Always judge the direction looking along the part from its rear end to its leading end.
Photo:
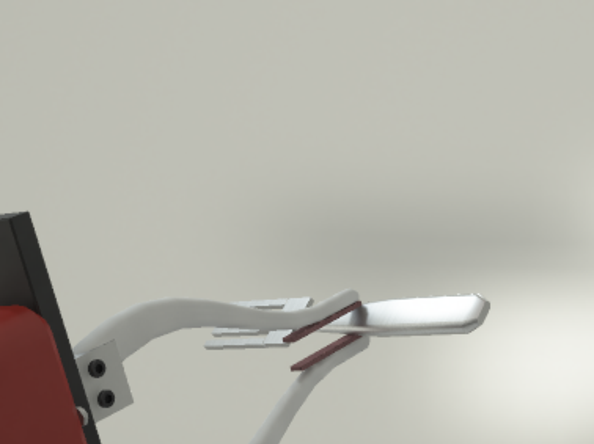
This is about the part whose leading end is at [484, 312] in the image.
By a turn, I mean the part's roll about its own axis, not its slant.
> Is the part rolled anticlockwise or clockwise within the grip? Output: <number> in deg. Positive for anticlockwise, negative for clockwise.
-31.0
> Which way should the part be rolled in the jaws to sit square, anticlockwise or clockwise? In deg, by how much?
31.0 degrees anticlockwise
